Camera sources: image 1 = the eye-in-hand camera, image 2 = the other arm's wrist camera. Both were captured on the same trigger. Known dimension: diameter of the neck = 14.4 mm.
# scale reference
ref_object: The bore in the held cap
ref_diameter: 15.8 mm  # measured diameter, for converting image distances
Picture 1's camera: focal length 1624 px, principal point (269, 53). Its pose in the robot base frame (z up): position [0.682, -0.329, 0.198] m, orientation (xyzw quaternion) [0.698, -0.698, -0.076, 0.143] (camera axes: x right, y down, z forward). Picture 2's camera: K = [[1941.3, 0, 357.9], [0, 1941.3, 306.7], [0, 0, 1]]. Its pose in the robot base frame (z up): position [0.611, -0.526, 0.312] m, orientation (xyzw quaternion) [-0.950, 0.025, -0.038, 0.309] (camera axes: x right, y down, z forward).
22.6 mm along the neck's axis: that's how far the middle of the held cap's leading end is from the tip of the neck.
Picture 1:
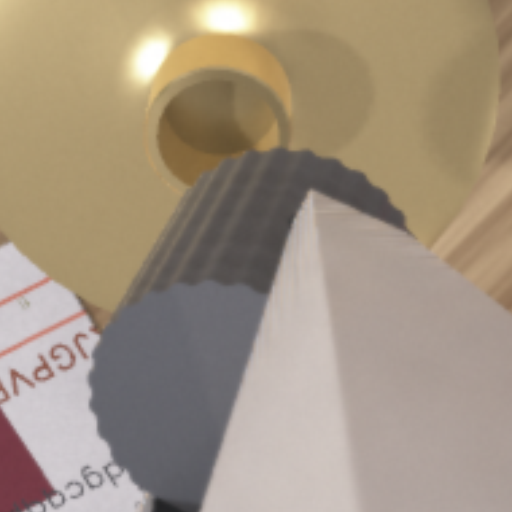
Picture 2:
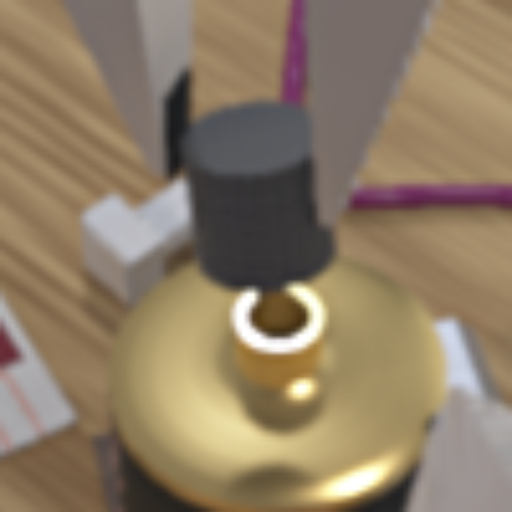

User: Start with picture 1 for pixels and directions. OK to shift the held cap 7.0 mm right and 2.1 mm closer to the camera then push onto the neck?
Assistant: Not yet. That move goes the wrong way. Swing the held cap's rear end 13° right and 5° closer to the camera, pivoting on its leading end. Move the held cap 7.0 mm left and 2.1 mm closer to the camera. Then slide it straight on.
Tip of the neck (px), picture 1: (217, 137)
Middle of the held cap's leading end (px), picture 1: (293, 263)
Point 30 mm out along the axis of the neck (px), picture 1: (206, 279)
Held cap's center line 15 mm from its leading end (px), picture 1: (250, 364)
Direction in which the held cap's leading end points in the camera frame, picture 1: [0.23, -0.39, 0.89]
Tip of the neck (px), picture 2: (279, 316)
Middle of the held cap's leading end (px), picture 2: (267, 254)
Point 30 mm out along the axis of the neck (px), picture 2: (279, 187)
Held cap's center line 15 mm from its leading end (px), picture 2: (257, 171)
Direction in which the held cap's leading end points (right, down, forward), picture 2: [0.07, 0.81, 0.58]
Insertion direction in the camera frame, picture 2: [-0.03, 0.66, 0.75]
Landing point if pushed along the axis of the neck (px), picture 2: (267, 349)
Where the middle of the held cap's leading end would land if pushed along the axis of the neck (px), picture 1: (290, 159)
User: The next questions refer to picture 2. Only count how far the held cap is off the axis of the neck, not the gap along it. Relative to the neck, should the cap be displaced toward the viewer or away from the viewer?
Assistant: Away from the viewer
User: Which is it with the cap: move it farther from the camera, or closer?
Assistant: Move it farther from the camera, 7.1 mm.
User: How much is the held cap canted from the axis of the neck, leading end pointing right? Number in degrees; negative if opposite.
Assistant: 6
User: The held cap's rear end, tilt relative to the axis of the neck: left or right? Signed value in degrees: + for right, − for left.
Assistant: -6
